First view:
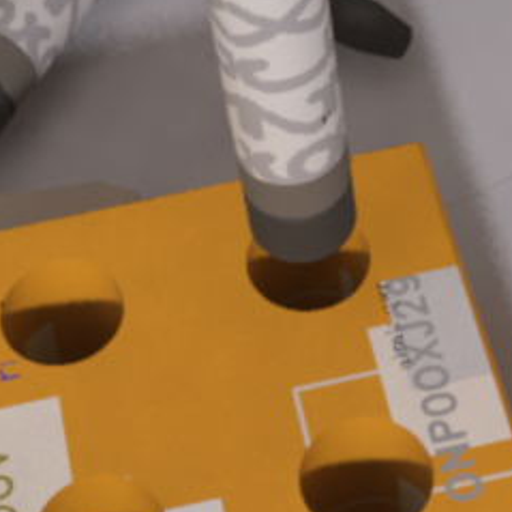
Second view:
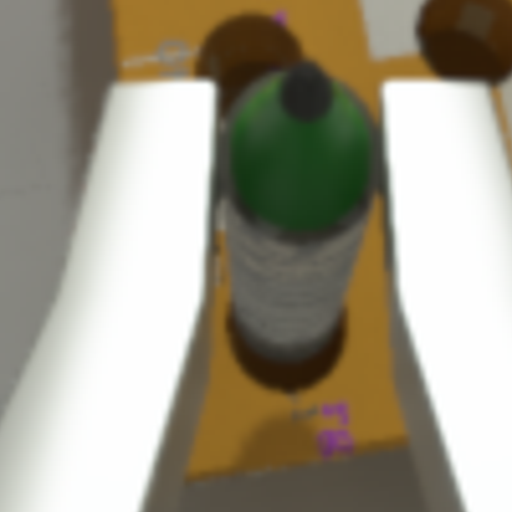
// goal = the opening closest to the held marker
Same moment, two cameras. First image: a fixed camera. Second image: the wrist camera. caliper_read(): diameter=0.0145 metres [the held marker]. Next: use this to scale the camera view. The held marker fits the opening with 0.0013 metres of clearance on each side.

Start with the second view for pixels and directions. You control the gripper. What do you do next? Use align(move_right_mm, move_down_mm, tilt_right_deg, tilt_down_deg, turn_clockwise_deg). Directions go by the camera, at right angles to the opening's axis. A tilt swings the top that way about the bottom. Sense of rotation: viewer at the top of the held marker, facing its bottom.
align(0.0, 1.6, -1, 2, 0)
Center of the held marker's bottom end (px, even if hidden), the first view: [303, 220]
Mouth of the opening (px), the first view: [307, 258]
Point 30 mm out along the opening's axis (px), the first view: [291, 117]
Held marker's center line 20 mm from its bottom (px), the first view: [288, 129]
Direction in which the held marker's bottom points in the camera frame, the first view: [0.12, 0.71, 0.69]
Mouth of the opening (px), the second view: [287, 322]
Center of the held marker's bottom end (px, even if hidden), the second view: [286, 300]
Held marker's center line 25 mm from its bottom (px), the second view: [289, 268]
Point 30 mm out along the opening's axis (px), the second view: [285, 298]
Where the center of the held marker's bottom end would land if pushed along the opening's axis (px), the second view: [286, 309]
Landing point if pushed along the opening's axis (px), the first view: [308, 268]
